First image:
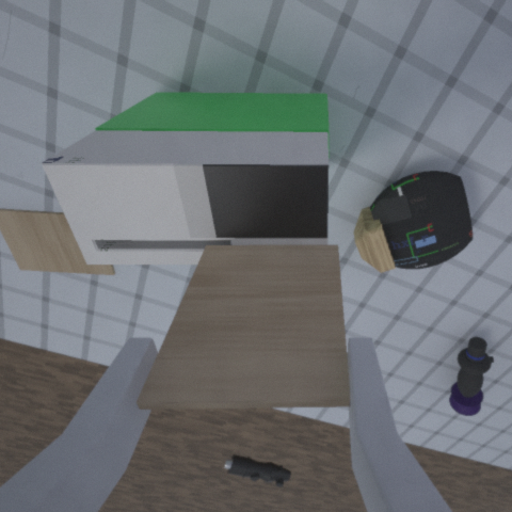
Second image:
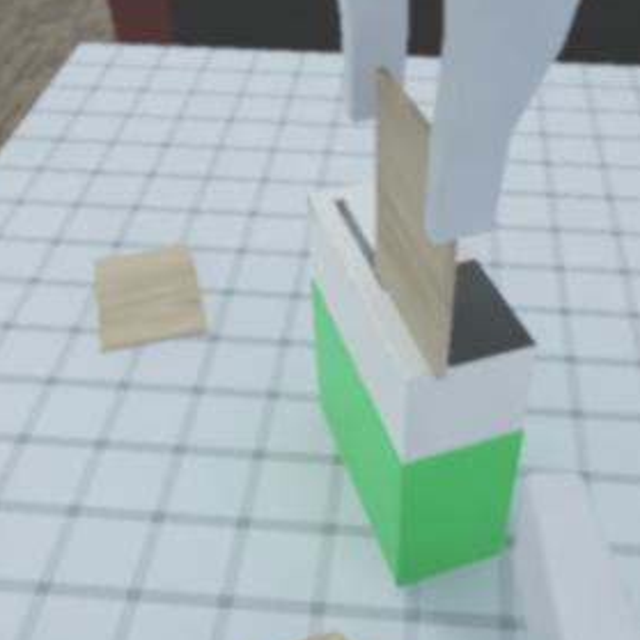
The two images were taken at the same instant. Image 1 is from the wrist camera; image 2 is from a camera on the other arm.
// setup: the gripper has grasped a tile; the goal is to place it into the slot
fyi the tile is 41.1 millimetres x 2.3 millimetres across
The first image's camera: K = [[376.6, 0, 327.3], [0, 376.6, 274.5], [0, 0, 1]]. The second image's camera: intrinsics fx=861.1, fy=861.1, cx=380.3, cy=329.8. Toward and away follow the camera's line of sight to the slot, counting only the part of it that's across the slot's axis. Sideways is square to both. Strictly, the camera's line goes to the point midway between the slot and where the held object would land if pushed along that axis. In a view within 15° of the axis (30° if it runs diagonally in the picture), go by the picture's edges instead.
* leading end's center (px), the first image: (272, 247)
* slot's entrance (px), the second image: (362, 241)
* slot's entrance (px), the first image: (163, 245)
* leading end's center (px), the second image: (407, 321)
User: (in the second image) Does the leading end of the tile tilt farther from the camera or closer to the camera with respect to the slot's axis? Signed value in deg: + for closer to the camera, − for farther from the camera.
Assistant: -0.5
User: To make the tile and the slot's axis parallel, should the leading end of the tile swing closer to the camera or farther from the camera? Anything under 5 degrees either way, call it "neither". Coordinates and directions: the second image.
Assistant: neither
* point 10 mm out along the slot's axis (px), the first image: (151, 264)
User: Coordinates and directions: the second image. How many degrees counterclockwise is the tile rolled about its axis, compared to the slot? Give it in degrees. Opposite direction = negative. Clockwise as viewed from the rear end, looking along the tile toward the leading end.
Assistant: 0.0
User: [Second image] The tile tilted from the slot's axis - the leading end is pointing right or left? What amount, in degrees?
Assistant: 0.2 degrees left
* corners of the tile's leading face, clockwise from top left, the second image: (374, 271), (382, 269), (445, 379), (436, 381)
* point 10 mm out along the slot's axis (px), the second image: (362, 210)
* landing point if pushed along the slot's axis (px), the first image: (272, 247)
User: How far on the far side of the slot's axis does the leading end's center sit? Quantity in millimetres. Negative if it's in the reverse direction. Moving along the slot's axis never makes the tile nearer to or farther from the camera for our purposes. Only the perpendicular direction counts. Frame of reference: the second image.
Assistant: -32.0
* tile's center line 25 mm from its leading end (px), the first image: (263, 299)
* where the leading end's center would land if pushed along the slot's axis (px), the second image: (407, 322)
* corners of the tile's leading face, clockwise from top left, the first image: (206, 244), (338, 244), (338, 250), (207, 250)
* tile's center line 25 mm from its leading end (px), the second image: (411, 239)
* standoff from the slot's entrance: 0.4 mm
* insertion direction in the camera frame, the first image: [-0.01, -0.60, 0.80]
